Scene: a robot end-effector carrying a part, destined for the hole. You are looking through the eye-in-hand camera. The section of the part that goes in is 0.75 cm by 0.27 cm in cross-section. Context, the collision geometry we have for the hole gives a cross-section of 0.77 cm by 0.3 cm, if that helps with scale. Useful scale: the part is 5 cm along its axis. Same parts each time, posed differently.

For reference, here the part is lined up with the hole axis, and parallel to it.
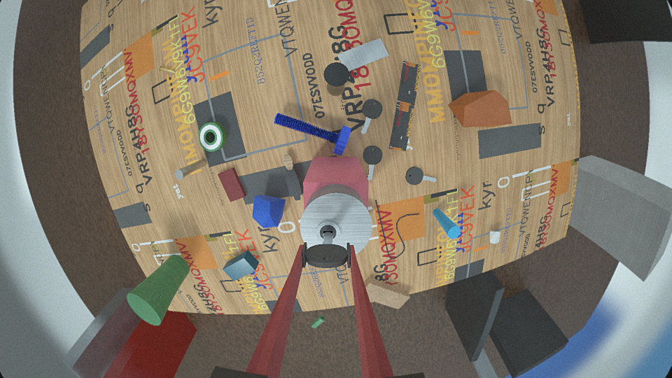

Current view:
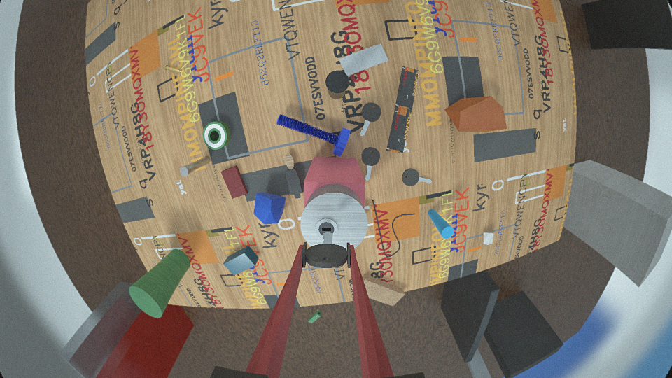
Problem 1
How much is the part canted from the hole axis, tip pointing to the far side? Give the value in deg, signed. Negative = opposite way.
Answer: 0

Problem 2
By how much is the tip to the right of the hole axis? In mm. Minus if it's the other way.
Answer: 1.5

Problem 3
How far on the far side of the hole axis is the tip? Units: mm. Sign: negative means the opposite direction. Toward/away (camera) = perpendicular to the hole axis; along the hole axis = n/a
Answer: -2.7

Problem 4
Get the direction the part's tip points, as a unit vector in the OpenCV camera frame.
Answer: [0.00, -0.20, 0.98]
